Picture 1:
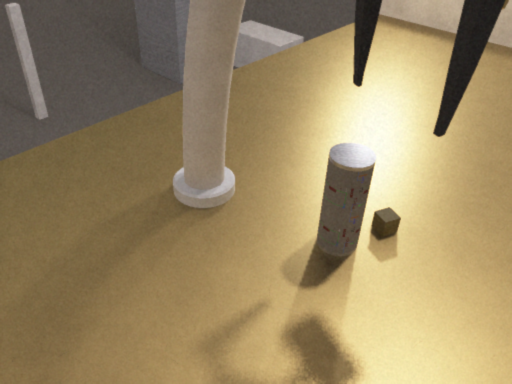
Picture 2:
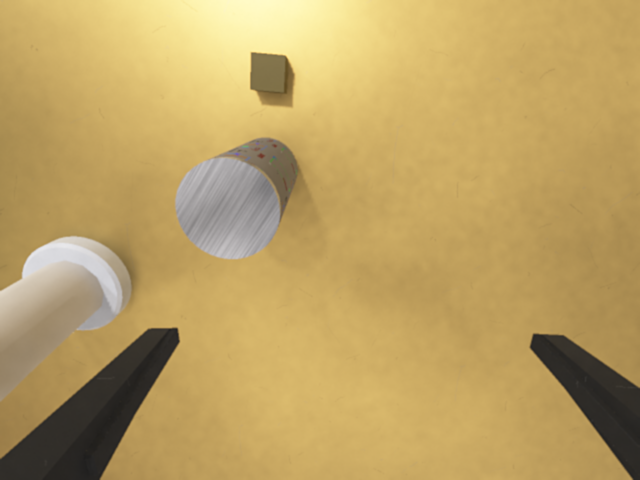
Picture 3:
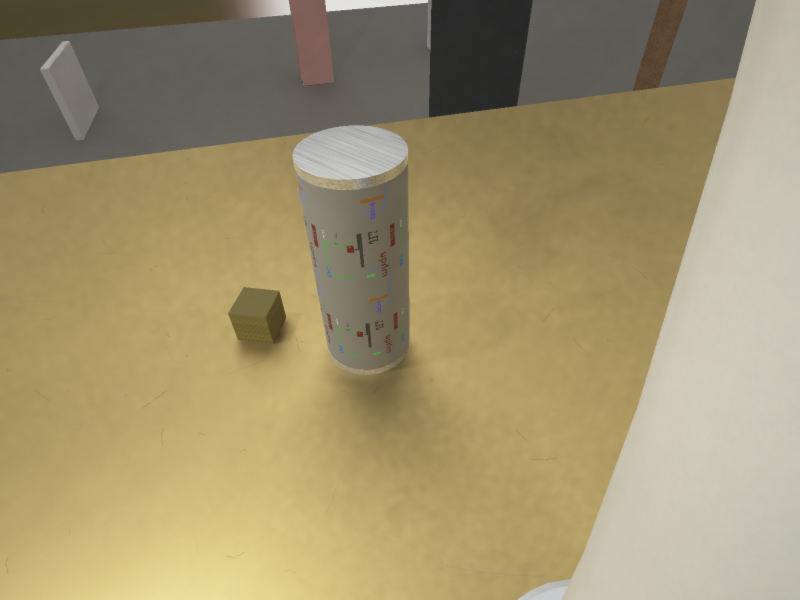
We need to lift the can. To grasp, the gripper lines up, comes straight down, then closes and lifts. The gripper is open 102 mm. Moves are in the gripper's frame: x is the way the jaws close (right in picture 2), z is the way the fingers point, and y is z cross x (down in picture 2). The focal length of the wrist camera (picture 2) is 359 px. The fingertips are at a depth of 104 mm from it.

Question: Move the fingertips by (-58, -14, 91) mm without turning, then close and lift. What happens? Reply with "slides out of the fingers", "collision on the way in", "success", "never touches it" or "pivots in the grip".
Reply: success

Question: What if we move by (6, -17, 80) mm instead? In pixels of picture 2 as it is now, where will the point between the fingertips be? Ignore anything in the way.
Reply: (355, 208)

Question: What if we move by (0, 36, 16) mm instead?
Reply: (346, 394)
